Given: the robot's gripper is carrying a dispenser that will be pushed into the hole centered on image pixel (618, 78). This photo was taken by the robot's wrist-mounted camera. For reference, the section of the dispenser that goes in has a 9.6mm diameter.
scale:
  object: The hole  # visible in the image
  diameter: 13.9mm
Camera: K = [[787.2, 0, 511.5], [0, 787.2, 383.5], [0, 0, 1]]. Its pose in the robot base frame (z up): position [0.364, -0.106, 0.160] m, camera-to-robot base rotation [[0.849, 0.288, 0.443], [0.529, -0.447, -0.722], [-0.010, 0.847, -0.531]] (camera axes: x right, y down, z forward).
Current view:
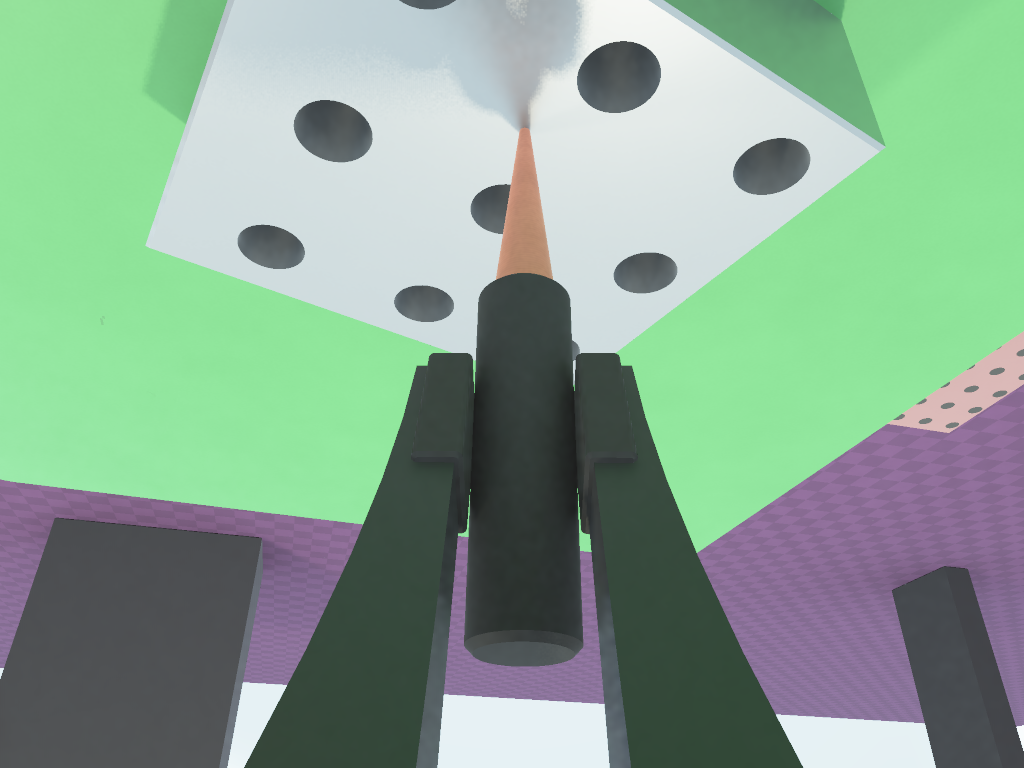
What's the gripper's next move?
Shift the dispenser 16.4 mm to the right and 9.4 mm toward the viewer. Then slide it straight in.
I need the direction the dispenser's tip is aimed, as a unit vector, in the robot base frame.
[0.00, 0.00, -1.00]
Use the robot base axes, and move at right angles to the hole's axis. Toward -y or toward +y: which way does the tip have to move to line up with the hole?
+y
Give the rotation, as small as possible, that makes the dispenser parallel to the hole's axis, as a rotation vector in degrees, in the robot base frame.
[0, 0, 0]
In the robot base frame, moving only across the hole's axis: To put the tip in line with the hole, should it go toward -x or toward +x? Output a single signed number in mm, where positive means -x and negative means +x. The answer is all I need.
-7.3
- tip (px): (524, 132)
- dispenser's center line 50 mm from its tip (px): (524, 366)
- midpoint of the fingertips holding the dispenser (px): (524, 390)
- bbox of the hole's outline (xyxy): [576, 41, 661, 113]
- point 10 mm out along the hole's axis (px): (622, 119)
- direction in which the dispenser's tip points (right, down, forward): [0.01, -0.84, 0.53]
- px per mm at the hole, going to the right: 6.1
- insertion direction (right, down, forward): [0.01, -0.85, 0.53]
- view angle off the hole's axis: 37 deg
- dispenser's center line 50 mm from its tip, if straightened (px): (524, 367)
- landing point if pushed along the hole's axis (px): (524, 131)
